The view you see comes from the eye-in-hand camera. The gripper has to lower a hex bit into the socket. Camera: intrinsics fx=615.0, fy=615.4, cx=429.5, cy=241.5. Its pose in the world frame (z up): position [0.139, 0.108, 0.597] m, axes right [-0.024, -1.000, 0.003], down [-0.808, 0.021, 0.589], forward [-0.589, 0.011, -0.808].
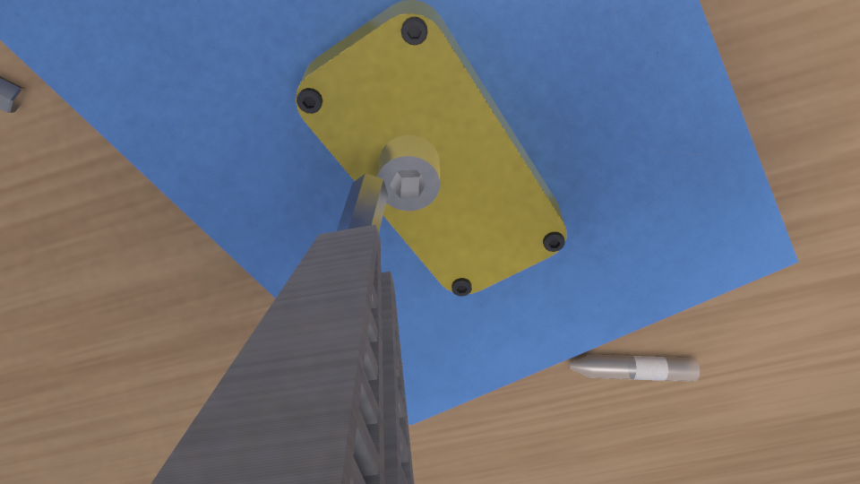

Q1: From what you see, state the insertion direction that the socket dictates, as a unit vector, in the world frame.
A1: [0.00, 0.00, -1.00]

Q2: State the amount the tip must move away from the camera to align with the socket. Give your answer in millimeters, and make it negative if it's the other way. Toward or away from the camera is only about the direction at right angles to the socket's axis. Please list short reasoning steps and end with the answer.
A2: Tip at [370, 187], socket at [408, 184]
Gap along the axis ≈ 9.8 mm
Pushed straight in, it lands at [373, 168]
Its miss has a component of 12.4 px closer to the camera
Scale that way ≈ 3.27 px/mm
Offset = 12.4 / 3.27 = 3.8 mm
Final answer: 3.8

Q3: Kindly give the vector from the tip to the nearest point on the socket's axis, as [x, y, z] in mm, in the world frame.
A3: [-5.1, -9.0, 0.0]

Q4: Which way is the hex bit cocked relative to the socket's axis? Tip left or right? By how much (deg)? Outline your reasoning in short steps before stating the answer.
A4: Tip at [370, 187]
10 mm back along its center line: [363, 211]
If it were straight, that would be at [367, 209]
The difference has a component of 3.6 px left
At about 4.22 px/mm, that's 3.6 / 4.22 = 0.9 mm
Its tail end leans asin(0.9 / 10) = 5° that way, so its tip points right
Final answer: 5 degrees right

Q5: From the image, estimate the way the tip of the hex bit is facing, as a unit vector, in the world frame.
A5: [0.07, -0.10, -0.99]

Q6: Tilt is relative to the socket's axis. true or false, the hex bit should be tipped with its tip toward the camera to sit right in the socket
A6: false

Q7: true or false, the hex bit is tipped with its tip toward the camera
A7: true

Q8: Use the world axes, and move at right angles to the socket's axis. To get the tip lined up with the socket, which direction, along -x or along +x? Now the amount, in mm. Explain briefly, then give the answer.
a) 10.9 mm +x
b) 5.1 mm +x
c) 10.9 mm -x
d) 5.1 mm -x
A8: Move right ≈ 9.6 mm, along [-0.14, -0.99, 0.00]
Move farther from the camera ≈ 3.8 mm, along [-0.99, 0.14, 0.00]
x: 9.6 × -0.14 + 3.8 × -0.99 = -5.1 mm
Final answer: d

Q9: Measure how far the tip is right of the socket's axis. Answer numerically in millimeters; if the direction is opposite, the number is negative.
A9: -9.6

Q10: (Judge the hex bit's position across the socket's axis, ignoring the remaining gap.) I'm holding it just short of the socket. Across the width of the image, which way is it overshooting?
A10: To the left.

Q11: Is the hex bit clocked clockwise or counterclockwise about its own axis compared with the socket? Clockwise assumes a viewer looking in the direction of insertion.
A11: Clockwise

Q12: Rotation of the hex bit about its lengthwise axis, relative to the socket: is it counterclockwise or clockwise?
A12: Clockwise
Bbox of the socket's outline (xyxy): [390, 169, 425, 198]
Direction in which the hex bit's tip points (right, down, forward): [0.09, -0.64, 0.76]
